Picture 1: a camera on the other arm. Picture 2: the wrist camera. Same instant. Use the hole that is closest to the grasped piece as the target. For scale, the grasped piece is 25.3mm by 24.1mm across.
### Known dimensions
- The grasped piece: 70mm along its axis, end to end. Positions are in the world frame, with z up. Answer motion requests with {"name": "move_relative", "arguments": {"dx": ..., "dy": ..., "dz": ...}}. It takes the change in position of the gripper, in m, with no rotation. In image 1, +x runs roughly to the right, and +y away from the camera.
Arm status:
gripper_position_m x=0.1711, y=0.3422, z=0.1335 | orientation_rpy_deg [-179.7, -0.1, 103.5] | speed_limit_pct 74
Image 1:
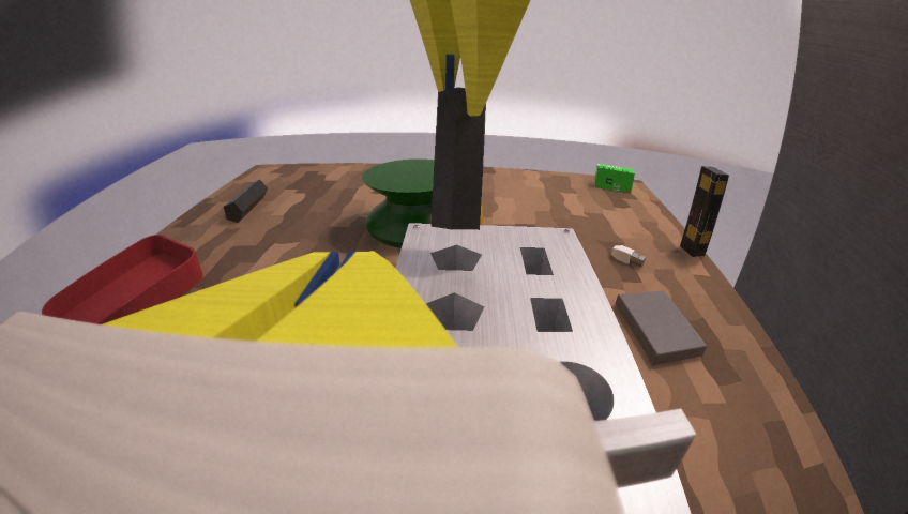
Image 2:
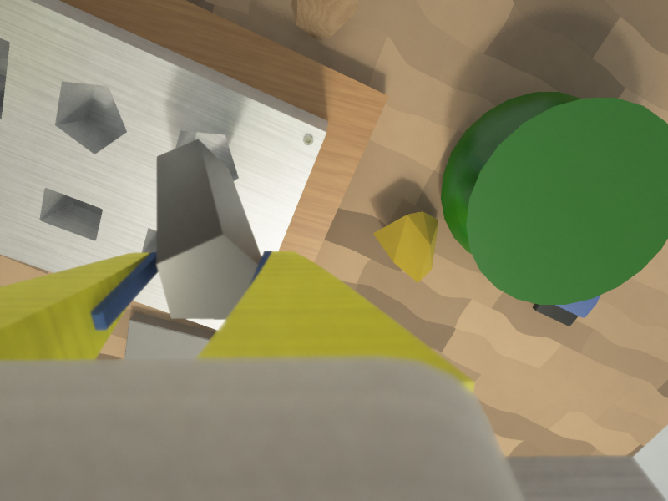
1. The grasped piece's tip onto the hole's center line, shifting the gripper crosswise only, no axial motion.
{"name": "move_relative", "arguments": {"dx": -0.0002, "dy": -0.0010, "dz": 0.0000}}

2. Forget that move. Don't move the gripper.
{"name": "move_relative", "arguments": {"dx": 0.0000, "dy": 0.0000, "dz": 0.0000}}
